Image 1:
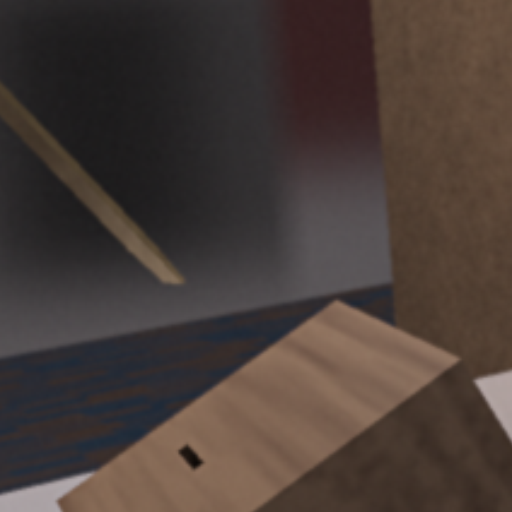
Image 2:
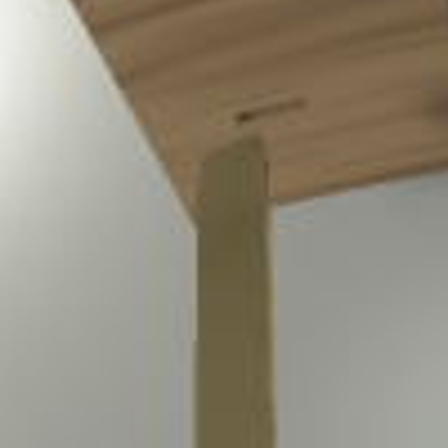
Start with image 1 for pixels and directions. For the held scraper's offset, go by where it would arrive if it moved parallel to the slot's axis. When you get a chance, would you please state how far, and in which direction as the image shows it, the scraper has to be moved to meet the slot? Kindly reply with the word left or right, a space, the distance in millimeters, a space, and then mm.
left 14.8 mm
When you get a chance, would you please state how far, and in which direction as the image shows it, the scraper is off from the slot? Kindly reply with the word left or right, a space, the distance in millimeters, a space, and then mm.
right 14.8 mm
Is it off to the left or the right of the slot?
right
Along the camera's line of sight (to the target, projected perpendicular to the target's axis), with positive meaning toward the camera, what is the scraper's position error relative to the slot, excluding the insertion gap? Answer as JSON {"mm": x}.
{"mm": -1.8}
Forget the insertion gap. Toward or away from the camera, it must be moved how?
Toward the camera
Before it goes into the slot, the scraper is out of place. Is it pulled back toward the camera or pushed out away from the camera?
Pushed out
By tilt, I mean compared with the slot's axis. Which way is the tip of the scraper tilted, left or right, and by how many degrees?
Right, 9 degrees
